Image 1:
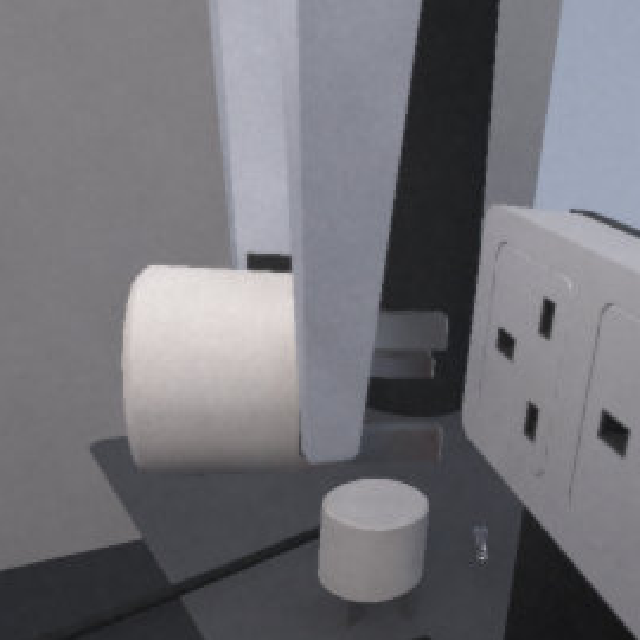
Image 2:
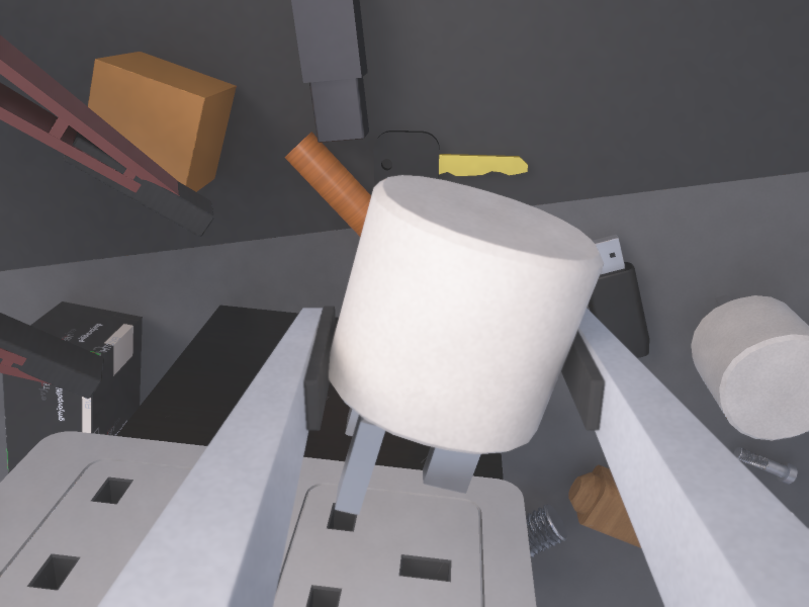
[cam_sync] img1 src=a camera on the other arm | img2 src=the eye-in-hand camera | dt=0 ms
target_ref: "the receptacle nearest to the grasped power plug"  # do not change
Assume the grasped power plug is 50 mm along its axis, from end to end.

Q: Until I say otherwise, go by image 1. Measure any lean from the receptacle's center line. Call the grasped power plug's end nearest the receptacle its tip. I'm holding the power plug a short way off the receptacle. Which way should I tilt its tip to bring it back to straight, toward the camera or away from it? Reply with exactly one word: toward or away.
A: away
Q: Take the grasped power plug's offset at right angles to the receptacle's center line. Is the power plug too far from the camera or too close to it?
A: Too far from the camera, by 3 mm.
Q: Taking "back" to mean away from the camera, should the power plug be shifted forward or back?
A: forward
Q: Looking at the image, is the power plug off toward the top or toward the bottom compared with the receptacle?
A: It's off toward the bottom of the image.
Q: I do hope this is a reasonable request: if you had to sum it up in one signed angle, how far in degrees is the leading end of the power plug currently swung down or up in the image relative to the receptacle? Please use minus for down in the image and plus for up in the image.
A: -2°
